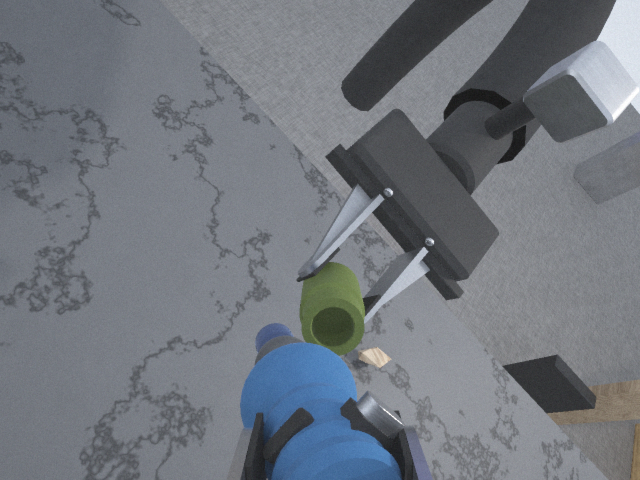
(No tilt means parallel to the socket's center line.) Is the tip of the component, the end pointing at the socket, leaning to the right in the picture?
No

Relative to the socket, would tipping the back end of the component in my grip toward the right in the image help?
No

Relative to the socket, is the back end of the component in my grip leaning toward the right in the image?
Yes

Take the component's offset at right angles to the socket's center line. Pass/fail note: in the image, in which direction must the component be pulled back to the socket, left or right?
Right

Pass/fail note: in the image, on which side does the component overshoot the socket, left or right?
Left

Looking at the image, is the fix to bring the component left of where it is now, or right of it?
The fix is to bring it right.

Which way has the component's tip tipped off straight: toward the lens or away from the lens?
Away from the lens, by 2.1°.

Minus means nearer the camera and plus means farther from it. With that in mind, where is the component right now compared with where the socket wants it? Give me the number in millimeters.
+5.4 mm
